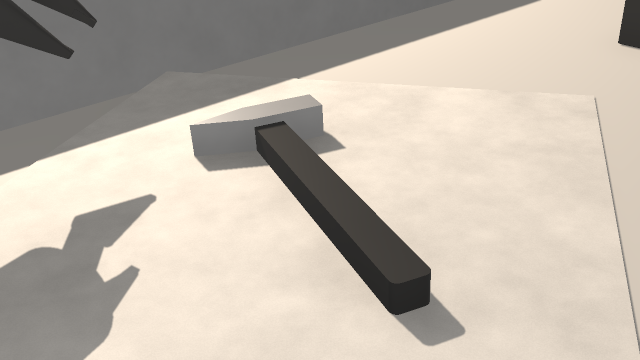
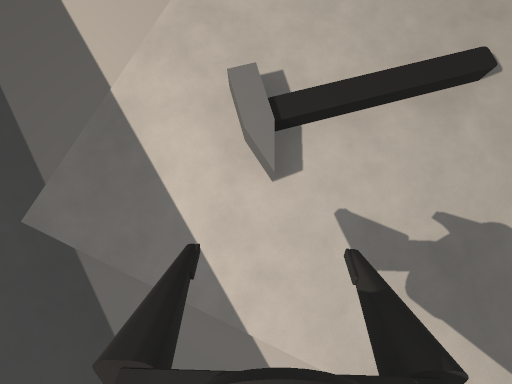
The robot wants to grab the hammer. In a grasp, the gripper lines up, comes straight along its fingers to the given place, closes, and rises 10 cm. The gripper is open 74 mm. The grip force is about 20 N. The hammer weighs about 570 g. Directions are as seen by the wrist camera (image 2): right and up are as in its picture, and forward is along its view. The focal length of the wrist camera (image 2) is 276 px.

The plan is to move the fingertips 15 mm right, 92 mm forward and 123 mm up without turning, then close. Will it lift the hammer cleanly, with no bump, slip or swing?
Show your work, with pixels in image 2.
Open fingertips: (239, 80) and (326, 83)
Their height above the table: 43 mm
Way in: clear.
Between the pads: nothing. They close 17 mm to the side of it.
Answer: No

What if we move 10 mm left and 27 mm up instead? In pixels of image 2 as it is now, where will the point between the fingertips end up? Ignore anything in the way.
(252, 197)

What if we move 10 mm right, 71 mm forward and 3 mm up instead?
(280, 226)

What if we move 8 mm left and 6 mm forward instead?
(257, 247)

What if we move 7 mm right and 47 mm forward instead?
(279, 235)

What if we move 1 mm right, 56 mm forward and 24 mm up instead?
(268, 199)

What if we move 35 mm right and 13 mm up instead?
(340, 224)

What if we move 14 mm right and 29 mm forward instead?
(291, 239)

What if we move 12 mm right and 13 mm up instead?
(295, 223)
